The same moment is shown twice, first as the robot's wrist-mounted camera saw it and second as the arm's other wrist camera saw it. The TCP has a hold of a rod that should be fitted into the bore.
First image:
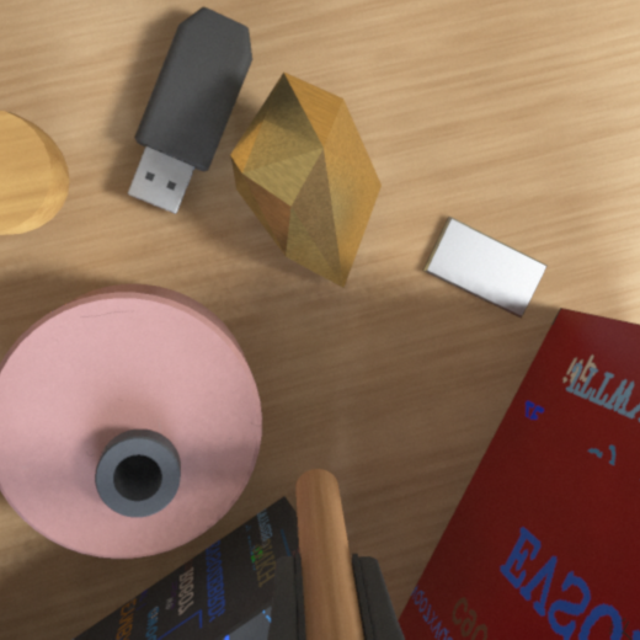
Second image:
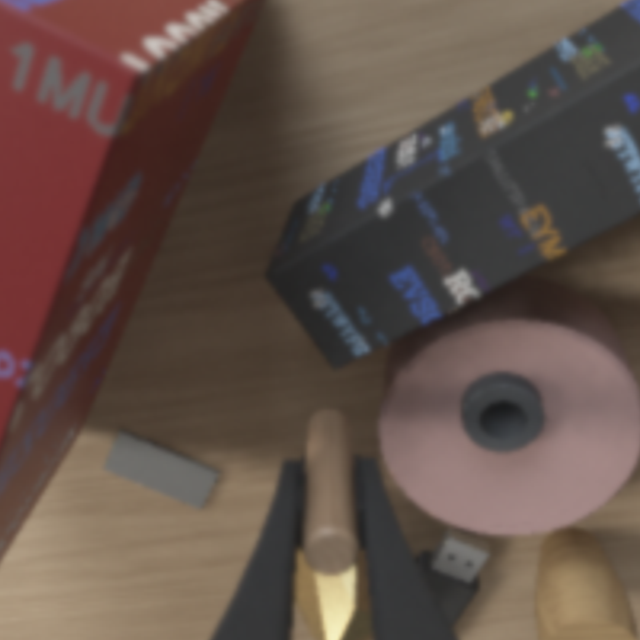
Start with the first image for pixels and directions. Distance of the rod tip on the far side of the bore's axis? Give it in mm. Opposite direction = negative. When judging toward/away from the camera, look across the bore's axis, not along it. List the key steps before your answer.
The first image: tip at (316, 485), bore at (137, 477)
The second image: tip at (329, 426), bore at (503, 420)
Let g be the gap along the axis, d the offset away from the first image's camera, and s the offset to the right in the first image
s ≈ 36.2 mm
In the first image it looks -4.8 mm out along the axis: 0.37 g + 0.87 d - 0.32 s = -4.8
In the second image it looks -2.4 mm out along the axis: 0.58 g - 0.81 d - 0.05 s = -2.4
Solving: g = 6.2 mm, d = 5.2 mm
=> +5.2
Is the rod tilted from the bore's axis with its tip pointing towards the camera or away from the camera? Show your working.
Tip at (316, 485)
30 mm back along its center line: (328, 592)
If it were straight, that would be at (351, 557)
The difference has a component of 33.3 px away from the camera
At about 5.87 px/mm, that's 33.3 / 5.87 = 5.7 mm
Its tail end leans asin(5.7 / 30) = 11° that way, so its tip points towards the camera
=> Towards
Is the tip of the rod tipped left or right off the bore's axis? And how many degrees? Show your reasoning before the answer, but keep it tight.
Tip at (316, 485)
30 mm back along its center line: (328, 592)
If it were straight, that would be at (351, 557)
The difference has a component of 25.6 px left
At about 6.17 px/mm, that's 25.6 / 6.17 = 4.1 mm
Its tail end leans asin(4.1 / 30) = 8° that way, so its tip points right
=> Right, 8°
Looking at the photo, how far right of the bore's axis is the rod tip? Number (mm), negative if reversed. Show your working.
Tip at (316, 485), bore at (137, 477)
Gap along the axis ≈ 6.4 mm
Pushed straight in, it lands at (311, 473)
Its miss has a component of 172.5 px right
Scale that way ≈ 4.77 px/mm
Offset = 172.5 / 4.77 = 36.2 mm
=> +36.2
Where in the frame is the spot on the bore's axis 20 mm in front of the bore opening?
(128, 519)
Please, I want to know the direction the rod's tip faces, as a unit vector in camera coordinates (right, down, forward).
[0.00, -0.31, 0.95]
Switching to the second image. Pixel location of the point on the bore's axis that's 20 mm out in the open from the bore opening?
(511, 481)
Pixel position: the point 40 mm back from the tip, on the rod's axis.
(331, 528)
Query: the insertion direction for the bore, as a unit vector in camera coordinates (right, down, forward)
[0.09, -0.46, 0.88]
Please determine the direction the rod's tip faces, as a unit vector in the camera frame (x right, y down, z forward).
[-0.02, -0.27, 0.96]
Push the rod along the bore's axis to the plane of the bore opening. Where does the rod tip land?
(332, 409)
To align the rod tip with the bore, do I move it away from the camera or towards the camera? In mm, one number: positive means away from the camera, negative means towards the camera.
+1.3
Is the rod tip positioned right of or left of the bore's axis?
Left
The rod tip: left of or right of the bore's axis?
Left
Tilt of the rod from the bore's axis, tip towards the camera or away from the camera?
Away
